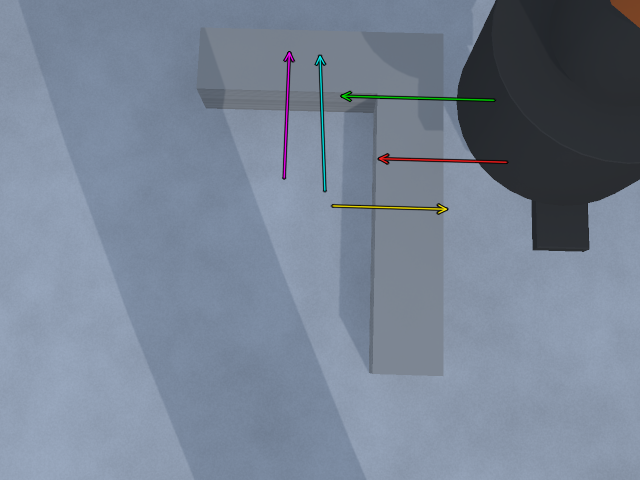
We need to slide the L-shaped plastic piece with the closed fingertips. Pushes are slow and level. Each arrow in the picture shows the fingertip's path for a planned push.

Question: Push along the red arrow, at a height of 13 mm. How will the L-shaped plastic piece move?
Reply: It slides along with almost no turn.
